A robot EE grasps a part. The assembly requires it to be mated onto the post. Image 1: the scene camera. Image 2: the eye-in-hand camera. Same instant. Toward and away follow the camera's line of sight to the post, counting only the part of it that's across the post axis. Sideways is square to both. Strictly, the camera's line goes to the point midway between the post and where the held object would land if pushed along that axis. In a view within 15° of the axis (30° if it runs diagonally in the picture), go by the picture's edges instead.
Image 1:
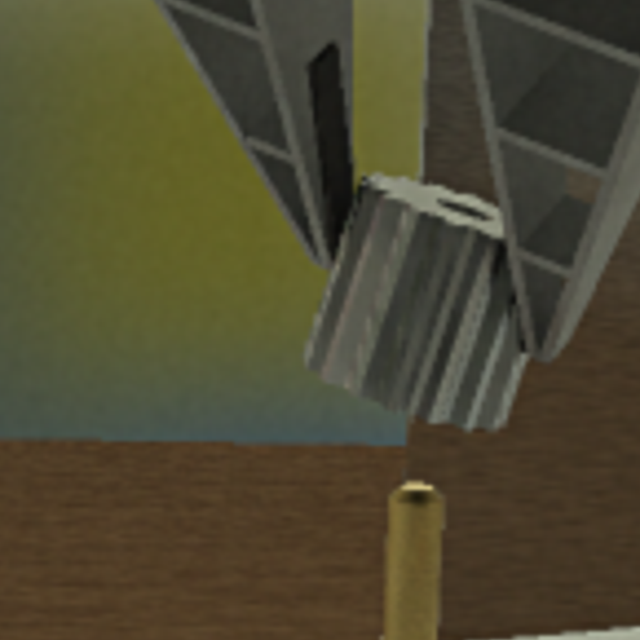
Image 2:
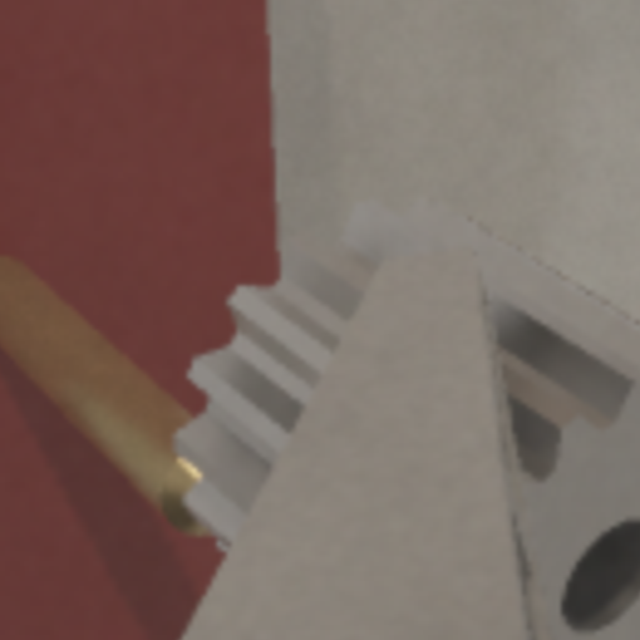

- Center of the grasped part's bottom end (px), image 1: [403, 391]
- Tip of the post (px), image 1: [416, 487]
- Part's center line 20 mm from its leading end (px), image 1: [456, 235]
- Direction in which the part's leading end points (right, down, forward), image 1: [-0.33, 0.93, 0.14]
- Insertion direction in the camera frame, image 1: [-0.06, 0.99, 0.15]
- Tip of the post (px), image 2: [214, 498]
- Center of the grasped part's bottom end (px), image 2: [349, 385]
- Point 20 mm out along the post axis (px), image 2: [351, 625]
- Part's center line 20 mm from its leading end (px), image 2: [570, 547]
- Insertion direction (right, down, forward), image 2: [-0.51, -0.12, 0.85]
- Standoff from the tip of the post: 9.2 mm
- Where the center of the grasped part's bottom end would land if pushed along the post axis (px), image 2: [285, 340]
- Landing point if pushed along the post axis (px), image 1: [400, 466]
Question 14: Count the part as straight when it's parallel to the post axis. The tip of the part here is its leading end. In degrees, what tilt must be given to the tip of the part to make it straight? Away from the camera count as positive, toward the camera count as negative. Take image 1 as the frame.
-2°
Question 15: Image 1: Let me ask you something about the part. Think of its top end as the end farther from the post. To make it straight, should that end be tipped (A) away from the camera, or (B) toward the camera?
A
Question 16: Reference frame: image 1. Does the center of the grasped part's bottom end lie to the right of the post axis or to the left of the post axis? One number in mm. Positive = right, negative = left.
-2.1
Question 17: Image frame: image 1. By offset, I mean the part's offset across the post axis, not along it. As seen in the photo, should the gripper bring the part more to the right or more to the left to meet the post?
It should bring it more to the right.
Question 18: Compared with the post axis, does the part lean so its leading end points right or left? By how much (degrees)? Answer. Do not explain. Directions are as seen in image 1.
Left, 16°
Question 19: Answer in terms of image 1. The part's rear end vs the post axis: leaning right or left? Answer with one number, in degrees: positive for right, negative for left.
16
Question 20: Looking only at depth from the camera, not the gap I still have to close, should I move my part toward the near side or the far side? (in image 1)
Toward the near side.
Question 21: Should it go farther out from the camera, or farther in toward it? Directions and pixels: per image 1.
Farther in toward the camera, 11.4 mm.
